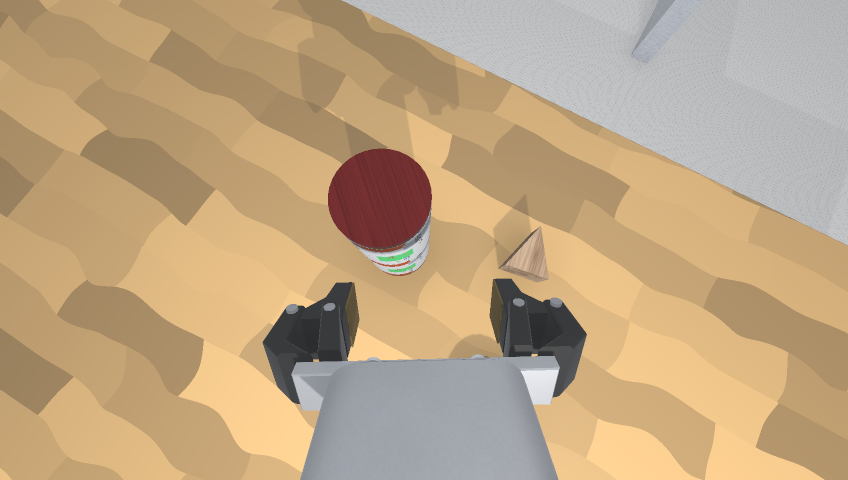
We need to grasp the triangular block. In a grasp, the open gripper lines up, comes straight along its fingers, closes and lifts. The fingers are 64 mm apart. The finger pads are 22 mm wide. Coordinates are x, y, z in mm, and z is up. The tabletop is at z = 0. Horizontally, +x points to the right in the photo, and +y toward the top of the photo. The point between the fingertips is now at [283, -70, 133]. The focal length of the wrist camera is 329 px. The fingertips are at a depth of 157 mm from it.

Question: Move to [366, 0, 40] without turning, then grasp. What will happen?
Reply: The fingers miss it, and close on air.

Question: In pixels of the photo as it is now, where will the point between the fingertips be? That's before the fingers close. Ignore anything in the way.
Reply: [527, 214]

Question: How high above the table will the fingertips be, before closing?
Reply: 40 mm

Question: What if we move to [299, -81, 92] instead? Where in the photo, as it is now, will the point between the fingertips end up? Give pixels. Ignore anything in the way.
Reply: [450, 320]

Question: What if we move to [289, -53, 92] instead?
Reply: [433, 273]
